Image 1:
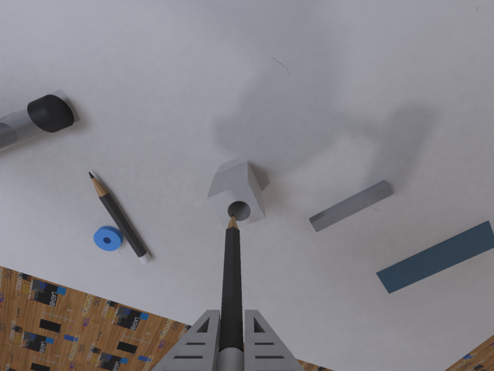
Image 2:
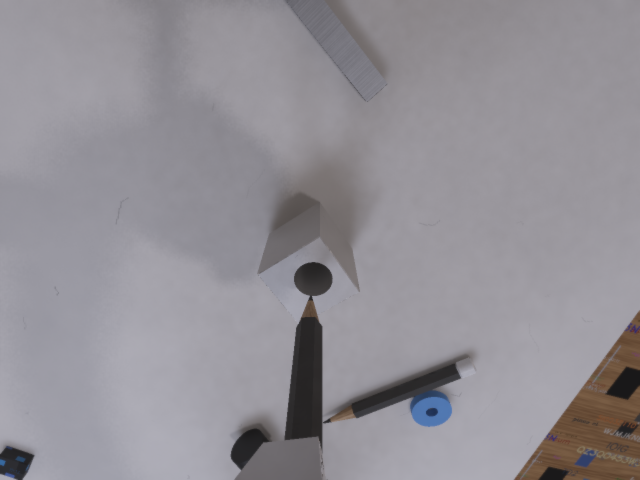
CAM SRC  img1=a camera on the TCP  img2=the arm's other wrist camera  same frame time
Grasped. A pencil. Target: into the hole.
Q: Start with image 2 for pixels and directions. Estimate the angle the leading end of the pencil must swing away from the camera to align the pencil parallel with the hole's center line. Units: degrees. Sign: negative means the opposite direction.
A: -2

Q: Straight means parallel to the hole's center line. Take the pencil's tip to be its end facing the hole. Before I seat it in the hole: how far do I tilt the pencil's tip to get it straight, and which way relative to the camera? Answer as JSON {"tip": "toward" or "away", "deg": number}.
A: {"tip": "toward", "deg": 2}

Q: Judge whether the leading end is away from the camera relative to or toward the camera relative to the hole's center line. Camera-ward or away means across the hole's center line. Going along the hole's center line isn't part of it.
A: away

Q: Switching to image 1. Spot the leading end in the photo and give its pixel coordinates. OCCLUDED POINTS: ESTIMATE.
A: (232, 213)

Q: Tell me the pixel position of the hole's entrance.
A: (239, 211)

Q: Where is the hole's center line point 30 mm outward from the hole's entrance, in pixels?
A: (237, 237)

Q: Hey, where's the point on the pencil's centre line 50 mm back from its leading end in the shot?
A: (232, 267)

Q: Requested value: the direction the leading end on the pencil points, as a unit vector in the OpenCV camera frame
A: [-0.04, -0.40, 0.91]

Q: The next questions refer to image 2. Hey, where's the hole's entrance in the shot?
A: (313, 279)

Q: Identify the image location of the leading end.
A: (310, 296)

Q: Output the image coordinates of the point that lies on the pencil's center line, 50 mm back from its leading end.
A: (306, 381)

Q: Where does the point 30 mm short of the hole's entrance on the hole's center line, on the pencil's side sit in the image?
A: (312, 321)

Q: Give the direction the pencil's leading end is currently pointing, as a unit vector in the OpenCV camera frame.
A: [0.00, -0.36, 0.93]

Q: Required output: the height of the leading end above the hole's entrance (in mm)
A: 6.4 mm

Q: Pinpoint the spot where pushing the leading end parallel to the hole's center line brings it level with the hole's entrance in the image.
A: (311, 288)

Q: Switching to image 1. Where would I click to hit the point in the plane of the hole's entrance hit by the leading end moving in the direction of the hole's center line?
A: (233, 209)
